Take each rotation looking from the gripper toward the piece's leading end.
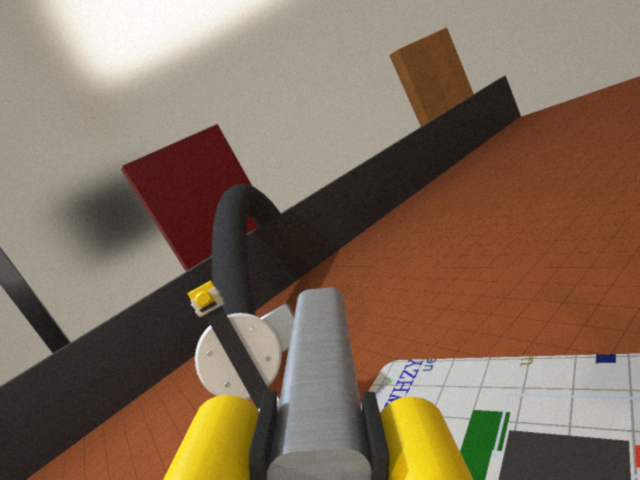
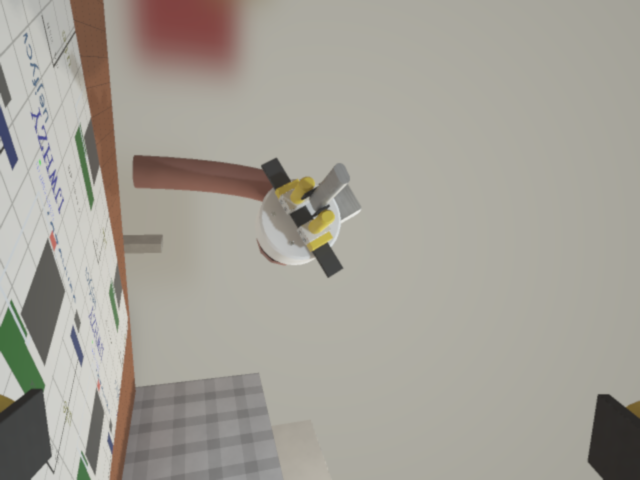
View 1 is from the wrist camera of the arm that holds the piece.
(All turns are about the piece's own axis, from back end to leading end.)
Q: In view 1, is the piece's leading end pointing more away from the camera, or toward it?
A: away
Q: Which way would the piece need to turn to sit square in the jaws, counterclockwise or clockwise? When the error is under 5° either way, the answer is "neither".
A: clockwise
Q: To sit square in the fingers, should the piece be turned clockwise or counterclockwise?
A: clockwise
